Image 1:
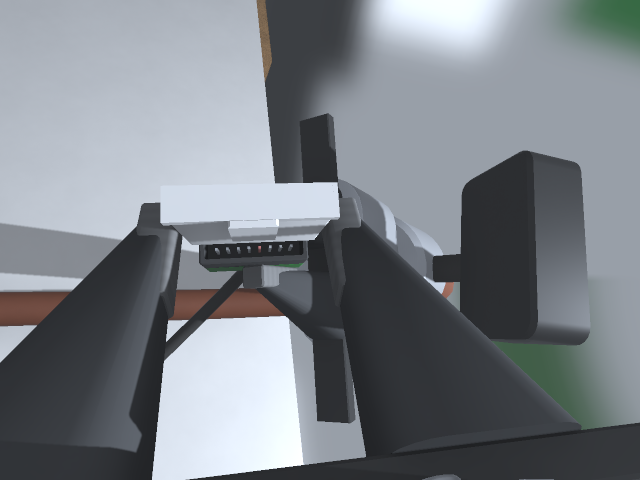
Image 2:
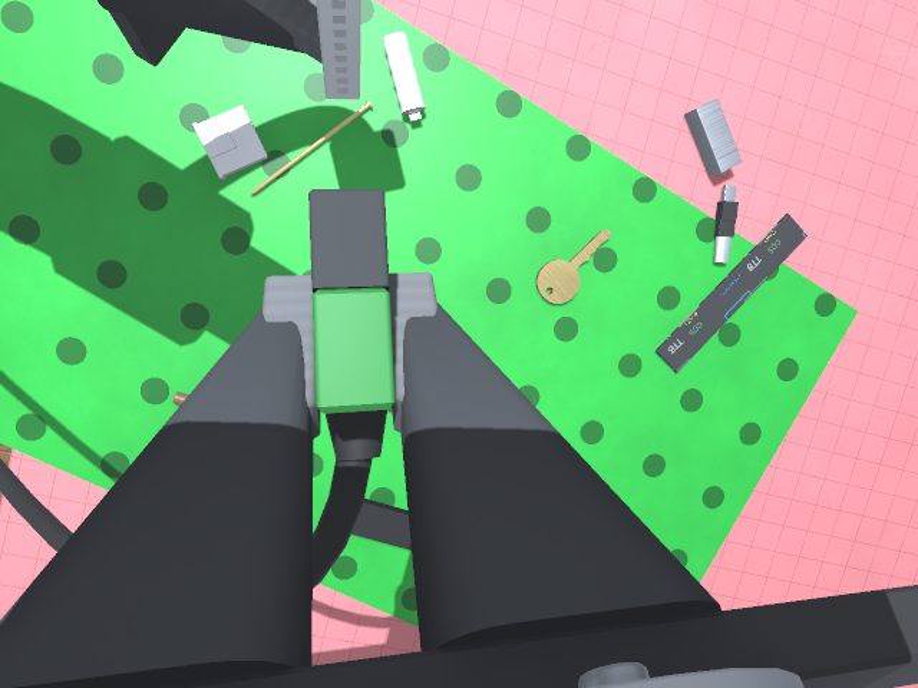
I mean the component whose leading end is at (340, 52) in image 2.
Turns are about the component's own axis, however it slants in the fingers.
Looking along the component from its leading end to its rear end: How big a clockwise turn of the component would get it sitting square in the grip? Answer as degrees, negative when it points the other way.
0
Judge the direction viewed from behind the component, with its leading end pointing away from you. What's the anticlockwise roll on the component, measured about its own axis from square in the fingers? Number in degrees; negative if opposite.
0
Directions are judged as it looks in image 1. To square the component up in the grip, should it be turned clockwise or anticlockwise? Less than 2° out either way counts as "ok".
ok
